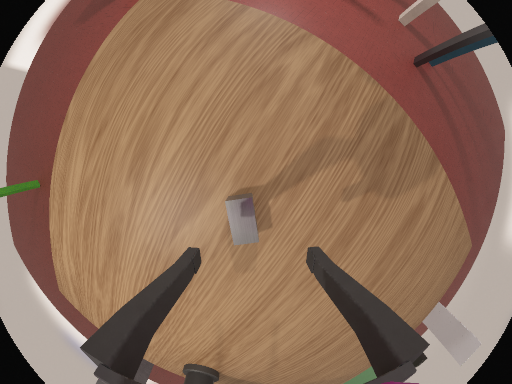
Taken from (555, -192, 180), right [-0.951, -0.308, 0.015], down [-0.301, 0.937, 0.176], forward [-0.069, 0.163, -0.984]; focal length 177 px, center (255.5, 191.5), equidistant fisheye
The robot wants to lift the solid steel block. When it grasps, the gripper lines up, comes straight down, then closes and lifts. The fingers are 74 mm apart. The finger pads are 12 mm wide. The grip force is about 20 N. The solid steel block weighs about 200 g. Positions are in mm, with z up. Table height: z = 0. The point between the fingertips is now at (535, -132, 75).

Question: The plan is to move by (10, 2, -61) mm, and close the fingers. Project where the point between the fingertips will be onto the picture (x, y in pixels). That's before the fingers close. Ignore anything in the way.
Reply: (242, 224)

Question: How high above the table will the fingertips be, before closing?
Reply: 14 mm

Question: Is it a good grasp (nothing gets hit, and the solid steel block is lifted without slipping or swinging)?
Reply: Yes.

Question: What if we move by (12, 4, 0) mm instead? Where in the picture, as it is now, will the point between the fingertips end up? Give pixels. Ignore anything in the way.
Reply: (234, 256)

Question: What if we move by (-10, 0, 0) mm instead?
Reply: (267, 260)

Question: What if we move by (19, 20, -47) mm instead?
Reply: (227, 243)

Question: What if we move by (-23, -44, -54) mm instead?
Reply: (292, 192)
